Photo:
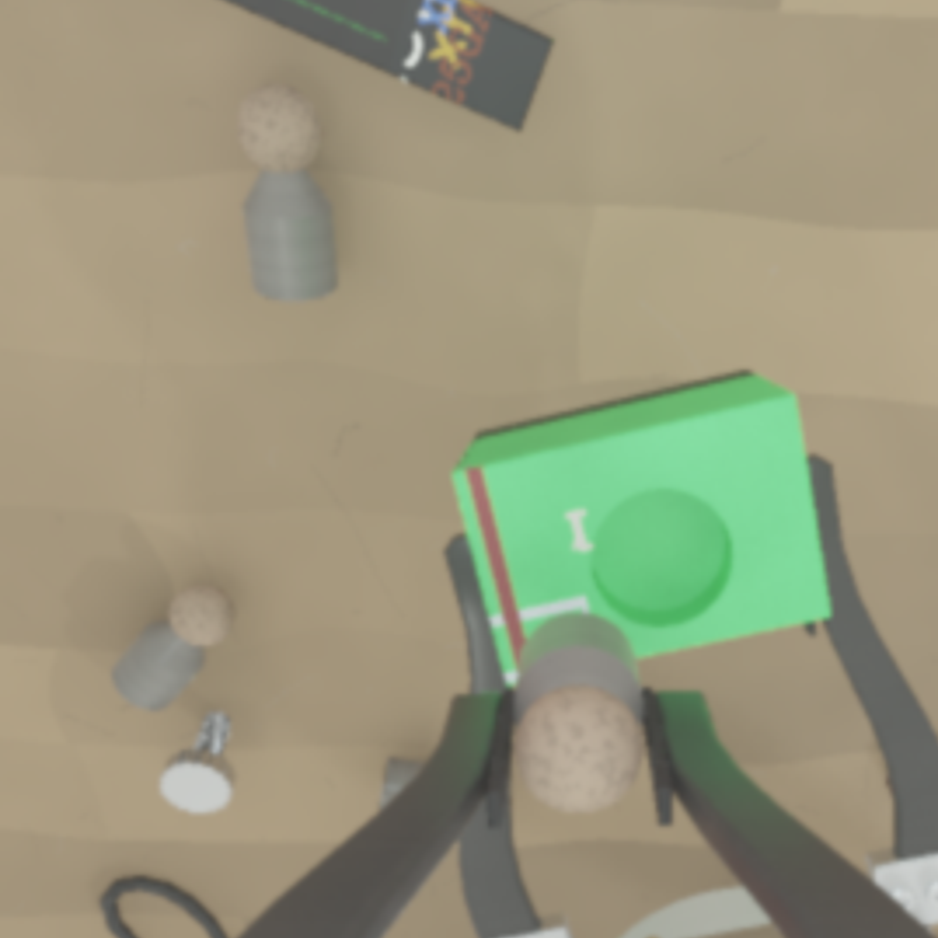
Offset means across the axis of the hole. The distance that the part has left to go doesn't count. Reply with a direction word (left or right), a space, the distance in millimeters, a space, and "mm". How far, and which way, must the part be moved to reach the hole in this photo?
right 15.6 mm
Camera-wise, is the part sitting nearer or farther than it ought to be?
farther
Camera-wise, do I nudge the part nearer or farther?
nearer
